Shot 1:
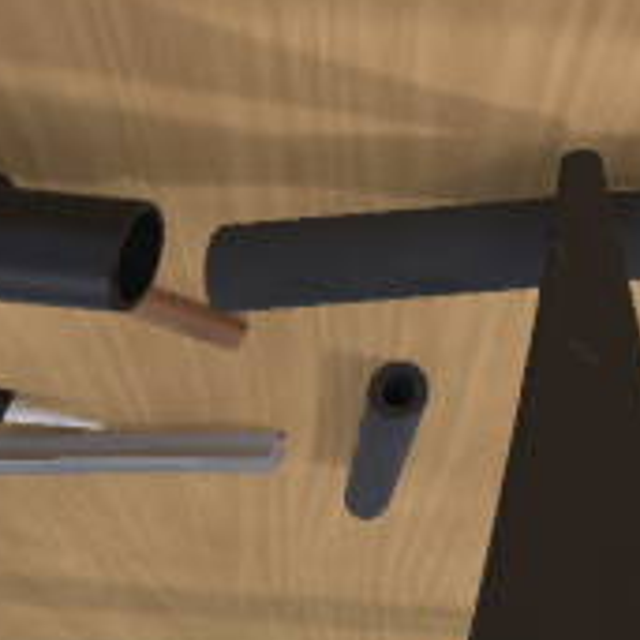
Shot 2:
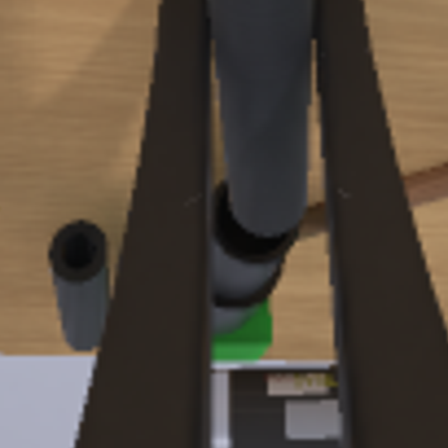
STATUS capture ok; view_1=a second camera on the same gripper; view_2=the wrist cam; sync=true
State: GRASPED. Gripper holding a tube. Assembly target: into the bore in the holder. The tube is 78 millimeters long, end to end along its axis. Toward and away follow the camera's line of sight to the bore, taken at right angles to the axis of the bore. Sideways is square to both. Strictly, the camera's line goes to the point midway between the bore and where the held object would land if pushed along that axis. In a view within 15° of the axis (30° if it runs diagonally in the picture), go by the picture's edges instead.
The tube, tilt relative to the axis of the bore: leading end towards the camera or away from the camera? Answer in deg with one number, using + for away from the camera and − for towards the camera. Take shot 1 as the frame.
8
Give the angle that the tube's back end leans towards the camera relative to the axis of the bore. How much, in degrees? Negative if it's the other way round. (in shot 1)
8
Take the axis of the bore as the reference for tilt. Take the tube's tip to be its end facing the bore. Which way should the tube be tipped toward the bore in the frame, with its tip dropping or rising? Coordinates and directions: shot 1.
rising
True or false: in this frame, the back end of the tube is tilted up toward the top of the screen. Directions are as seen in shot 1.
True
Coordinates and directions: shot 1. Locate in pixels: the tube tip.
[225, 268]
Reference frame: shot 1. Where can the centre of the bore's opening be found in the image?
[139, 256]
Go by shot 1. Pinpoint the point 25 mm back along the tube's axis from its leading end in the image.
[387, 254]
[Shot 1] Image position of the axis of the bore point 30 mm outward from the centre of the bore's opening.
[338, 275]
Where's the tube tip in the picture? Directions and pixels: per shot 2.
[268, 195]
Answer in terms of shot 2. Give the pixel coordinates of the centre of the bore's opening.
[255, 215]
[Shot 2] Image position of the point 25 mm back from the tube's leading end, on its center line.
[265, 128]
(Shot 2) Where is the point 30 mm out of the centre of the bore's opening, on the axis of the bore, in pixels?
[289, 157]
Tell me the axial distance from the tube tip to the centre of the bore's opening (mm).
13.1 mm
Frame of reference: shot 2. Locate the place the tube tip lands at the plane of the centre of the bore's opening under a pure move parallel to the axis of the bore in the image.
[254, 219]
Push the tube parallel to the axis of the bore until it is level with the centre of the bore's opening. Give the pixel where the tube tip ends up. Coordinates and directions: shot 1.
[137, 259]
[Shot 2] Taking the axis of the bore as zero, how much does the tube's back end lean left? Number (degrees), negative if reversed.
12
